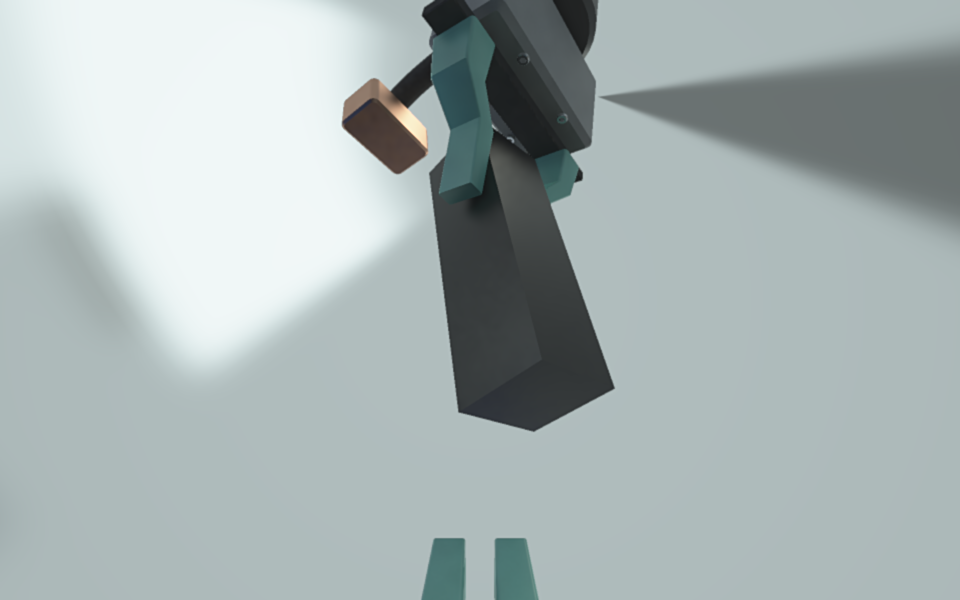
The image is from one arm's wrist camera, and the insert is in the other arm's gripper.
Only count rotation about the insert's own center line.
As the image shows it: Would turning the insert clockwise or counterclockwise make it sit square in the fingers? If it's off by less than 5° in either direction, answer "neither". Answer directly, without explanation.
clockwise
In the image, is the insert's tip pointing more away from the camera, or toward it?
toward
